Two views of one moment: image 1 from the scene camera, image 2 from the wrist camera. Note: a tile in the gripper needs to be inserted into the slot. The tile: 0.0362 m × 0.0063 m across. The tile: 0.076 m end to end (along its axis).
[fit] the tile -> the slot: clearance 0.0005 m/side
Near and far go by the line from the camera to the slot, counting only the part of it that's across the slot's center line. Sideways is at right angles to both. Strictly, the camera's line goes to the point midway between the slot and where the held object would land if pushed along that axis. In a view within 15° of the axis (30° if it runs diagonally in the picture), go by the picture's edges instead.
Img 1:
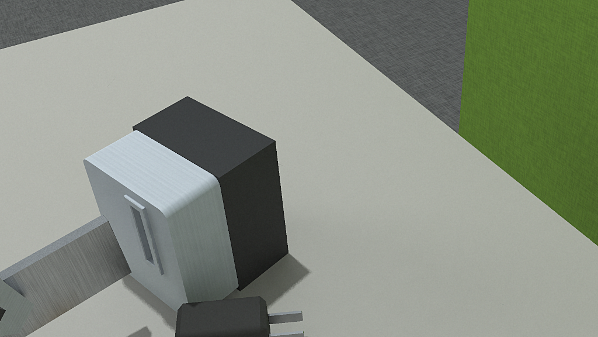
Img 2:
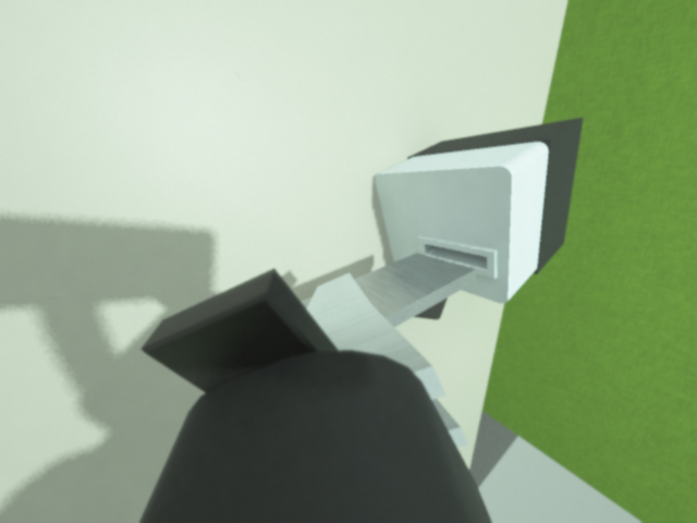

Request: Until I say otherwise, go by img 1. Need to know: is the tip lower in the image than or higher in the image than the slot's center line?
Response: higher
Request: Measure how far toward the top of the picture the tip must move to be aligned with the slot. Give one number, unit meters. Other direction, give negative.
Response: -0.004
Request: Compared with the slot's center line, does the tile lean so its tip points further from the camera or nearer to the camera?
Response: nearer
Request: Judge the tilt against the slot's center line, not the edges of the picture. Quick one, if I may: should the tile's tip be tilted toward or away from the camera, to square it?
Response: Away
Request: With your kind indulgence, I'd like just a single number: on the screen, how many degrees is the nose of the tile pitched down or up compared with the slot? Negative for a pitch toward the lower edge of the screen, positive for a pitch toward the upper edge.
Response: -3°
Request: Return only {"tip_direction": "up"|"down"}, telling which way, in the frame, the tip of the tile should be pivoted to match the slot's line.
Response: {"tip_direction": "up"}
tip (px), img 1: (117, 244)
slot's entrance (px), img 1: (142, 237)
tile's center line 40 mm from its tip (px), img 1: (41, 288)
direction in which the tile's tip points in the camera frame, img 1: [0.79, -0.48, 0.38]
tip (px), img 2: (443, 265)
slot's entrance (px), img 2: (452, 255)
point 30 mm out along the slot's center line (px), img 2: (417, 284)
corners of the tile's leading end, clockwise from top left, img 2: (417, 252), (476, 269), (475, 281), (417, 262)
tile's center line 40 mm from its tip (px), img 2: (382, 294)
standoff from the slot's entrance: 0.013 m
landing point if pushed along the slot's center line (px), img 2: (457, 253)
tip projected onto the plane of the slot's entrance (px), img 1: (138, 230)
